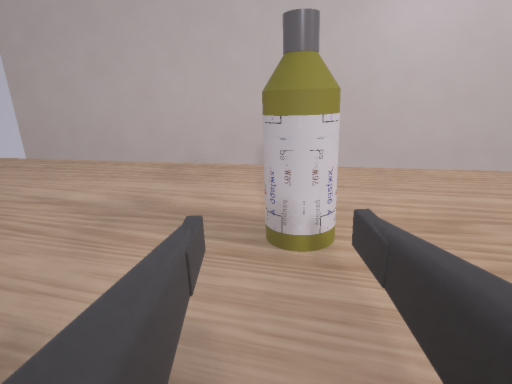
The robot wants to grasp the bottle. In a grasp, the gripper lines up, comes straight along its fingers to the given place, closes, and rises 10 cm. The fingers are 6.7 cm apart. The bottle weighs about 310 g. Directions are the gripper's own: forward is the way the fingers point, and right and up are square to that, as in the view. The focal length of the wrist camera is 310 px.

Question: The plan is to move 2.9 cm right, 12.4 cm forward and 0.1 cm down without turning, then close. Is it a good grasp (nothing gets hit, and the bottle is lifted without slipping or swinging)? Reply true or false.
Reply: true

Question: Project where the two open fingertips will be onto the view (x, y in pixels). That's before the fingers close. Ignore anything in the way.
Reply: (260, 171) and (339, 168)

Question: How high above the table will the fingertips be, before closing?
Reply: 6.4 cm
